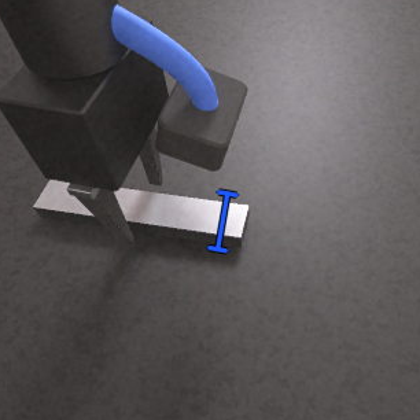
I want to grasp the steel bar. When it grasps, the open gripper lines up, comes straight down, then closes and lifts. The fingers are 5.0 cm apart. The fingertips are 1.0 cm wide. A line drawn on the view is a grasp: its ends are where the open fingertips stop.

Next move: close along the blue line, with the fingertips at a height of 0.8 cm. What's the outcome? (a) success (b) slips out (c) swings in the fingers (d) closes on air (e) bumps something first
c
